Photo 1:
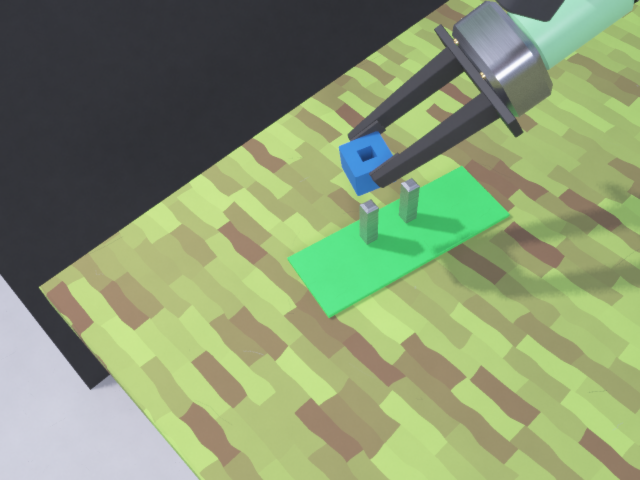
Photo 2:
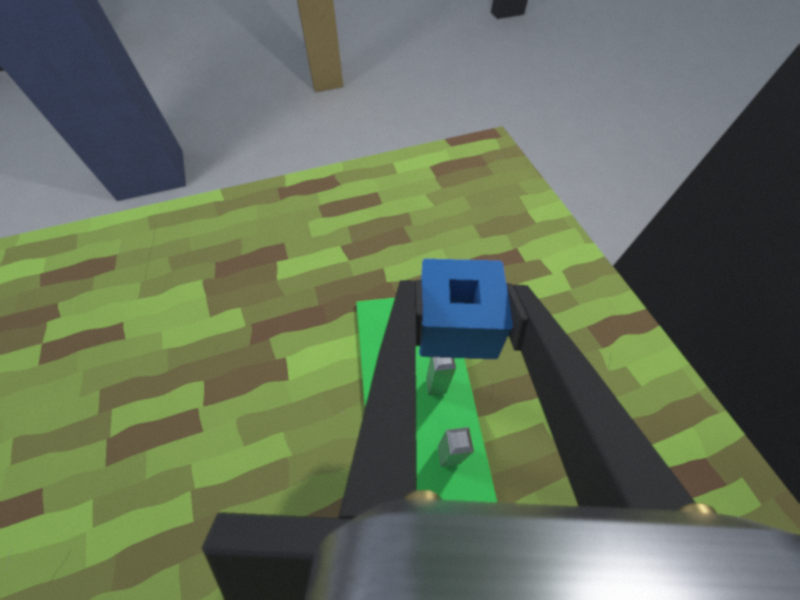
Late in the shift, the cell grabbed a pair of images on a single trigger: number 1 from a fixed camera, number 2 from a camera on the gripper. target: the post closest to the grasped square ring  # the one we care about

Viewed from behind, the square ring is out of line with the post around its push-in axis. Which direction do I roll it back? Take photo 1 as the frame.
Counterclockwise
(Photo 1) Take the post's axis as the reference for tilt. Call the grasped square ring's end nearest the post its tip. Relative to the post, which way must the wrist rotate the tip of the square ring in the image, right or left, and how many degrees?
Left, 4.2 degrees
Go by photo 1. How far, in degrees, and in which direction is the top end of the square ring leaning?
4.2° to the left
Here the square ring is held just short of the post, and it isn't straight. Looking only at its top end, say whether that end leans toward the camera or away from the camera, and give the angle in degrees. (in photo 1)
Toward the camera, 3.2°
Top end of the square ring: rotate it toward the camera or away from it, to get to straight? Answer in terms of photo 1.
Away
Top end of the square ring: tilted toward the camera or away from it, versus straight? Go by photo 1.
Toward
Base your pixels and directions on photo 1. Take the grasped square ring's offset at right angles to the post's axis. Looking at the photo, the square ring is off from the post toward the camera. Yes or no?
No
